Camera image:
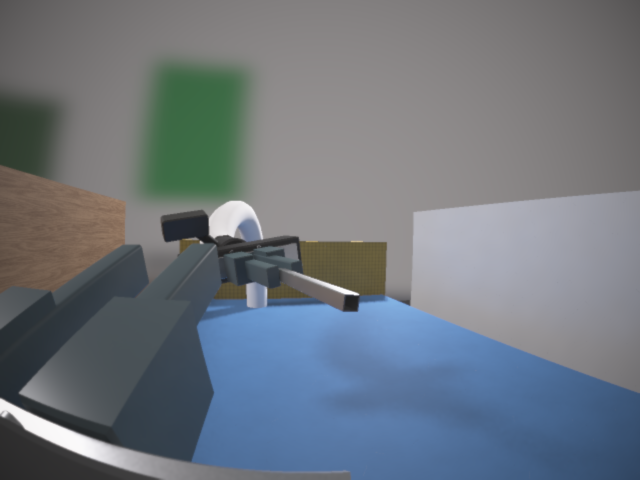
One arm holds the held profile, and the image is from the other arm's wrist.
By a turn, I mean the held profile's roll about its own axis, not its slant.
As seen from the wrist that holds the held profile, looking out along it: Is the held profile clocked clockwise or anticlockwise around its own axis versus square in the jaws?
Anticlockwise
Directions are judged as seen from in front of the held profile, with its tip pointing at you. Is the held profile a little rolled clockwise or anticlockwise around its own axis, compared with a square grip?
Clockwise
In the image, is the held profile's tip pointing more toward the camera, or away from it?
Toward
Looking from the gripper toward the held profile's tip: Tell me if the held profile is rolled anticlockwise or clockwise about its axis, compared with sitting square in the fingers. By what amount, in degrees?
Anticlockwise, 15°
